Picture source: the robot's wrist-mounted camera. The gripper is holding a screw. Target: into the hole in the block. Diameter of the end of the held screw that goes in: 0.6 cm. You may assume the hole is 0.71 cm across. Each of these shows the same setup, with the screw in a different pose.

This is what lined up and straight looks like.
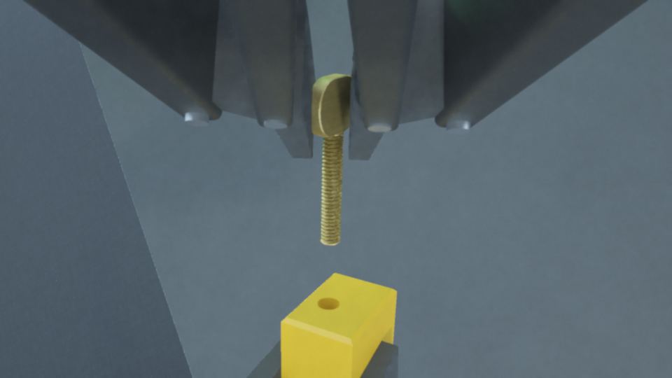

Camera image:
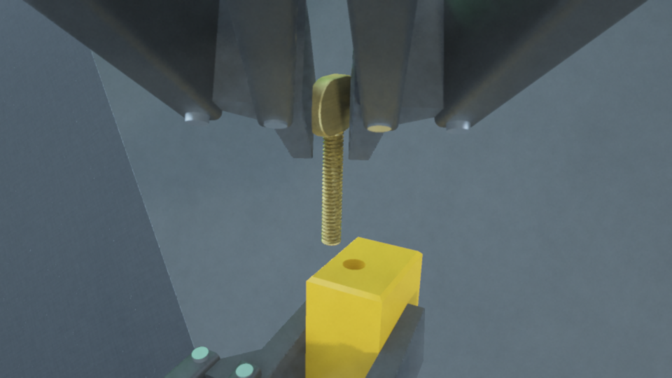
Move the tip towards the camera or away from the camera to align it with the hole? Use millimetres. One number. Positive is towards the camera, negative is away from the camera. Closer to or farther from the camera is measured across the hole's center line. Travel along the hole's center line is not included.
-0.4
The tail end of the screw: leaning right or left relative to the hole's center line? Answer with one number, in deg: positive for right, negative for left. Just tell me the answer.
-0.3
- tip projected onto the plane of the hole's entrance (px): x=330, y=264

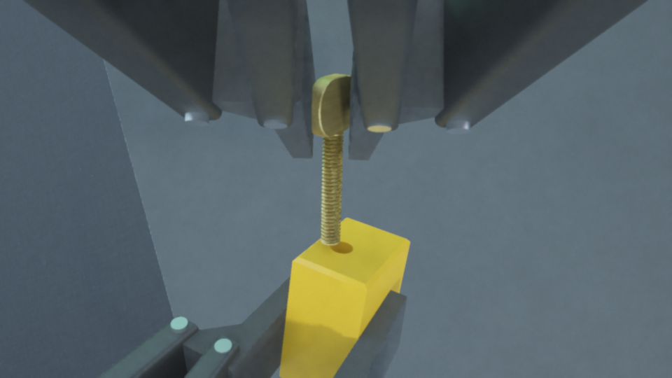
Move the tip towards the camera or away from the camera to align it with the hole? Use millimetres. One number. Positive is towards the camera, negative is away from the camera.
-0.7
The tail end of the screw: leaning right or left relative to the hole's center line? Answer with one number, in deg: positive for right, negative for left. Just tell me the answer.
-6.2
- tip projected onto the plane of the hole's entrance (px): x=329, y=246

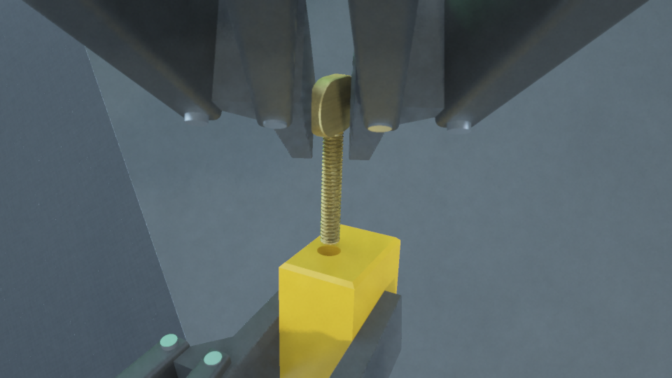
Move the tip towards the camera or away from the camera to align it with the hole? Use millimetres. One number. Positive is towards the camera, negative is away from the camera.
2.5
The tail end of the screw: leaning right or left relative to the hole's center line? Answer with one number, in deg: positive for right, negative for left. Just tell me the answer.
0.2
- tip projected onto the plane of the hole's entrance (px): x=329, y=246

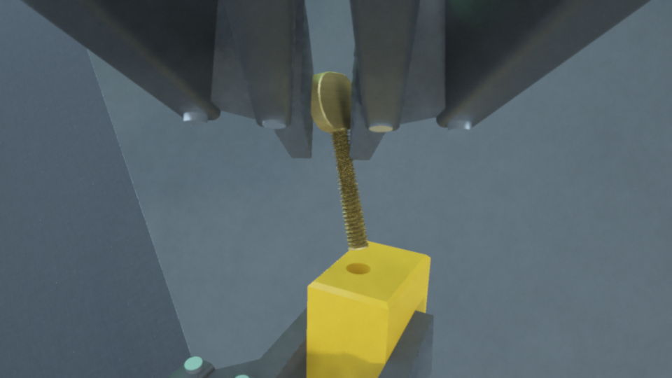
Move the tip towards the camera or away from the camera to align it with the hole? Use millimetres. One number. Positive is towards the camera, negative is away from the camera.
-1.4
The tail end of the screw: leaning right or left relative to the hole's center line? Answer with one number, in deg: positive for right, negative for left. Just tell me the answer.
-11.9
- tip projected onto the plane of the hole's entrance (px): x=357, y=270

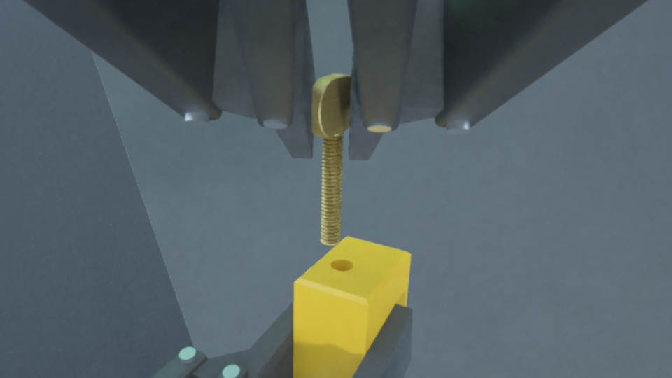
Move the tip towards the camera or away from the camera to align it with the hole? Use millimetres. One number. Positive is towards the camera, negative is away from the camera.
-0.2
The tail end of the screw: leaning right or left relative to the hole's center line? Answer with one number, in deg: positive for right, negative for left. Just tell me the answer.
-0.4
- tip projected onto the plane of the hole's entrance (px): x=329, y=265

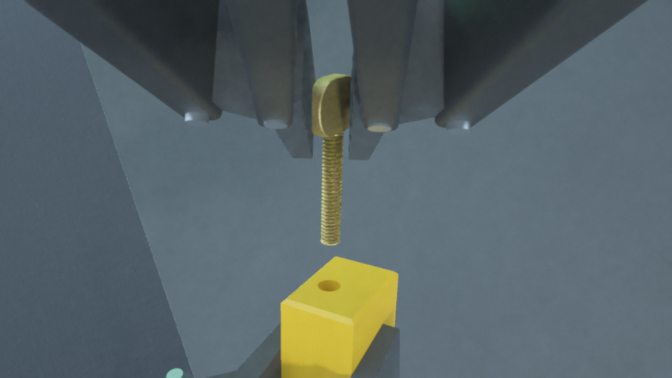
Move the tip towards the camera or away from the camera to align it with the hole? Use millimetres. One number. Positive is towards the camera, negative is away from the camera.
0.3
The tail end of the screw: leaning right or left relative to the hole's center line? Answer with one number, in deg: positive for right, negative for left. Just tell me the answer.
0.0
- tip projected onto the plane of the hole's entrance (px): x=329, y=285

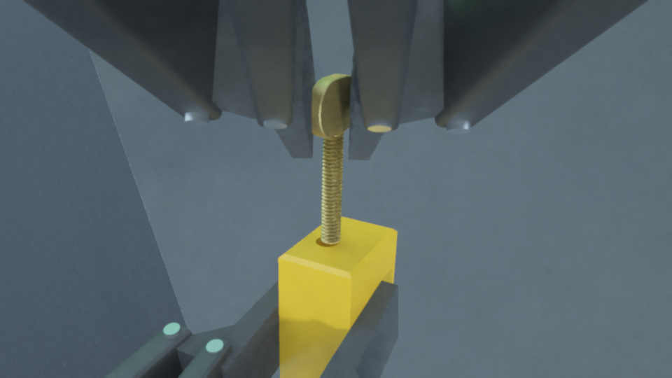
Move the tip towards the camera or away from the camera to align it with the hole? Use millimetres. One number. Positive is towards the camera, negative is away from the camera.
-1.4
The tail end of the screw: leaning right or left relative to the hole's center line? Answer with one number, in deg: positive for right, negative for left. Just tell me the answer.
0.0
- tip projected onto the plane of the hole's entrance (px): x=330, y=243
